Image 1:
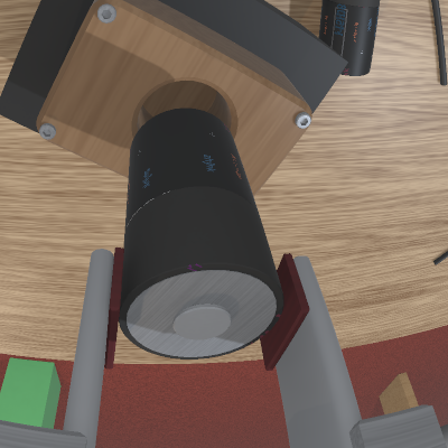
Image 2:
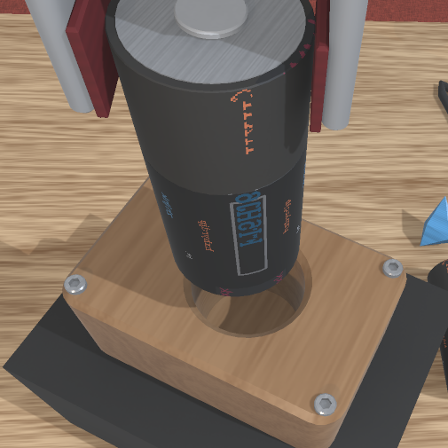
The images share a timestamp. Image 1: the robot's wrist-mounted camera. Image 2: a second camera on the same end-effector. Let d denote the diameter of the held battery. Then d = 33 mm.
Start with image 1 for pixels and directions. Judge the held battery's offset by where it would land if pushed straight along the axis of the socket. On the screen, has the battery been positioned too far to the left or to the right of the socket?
It has been positioned too far to the left.
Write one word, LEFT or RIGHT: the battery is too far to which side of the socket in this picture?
LEFT
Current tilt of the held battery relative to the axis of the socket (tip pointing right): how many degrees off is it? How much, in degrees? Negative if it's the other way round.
0
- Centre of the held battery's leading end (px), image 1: (182, 155)
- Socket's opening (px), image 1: (185, 127)
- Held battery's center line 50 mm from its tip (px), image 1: (198, 279)
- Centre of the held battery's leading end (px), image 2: (236, 242)
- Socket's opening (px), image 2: (248, 279)
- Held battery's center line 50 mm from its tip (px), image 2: (218, 76)
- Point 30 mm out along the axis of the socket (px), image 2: (242, 215)
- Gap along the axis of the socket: 1.9 cm
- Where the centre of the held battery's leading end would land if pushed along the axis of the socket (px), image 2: (240, 279)
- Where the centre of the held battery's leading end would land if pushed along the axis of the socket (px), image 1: (178, 126)
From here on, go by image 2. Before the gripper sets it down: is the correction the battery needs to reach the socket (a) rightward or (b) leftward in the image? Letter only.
a
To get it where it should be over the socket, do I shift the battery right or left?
right
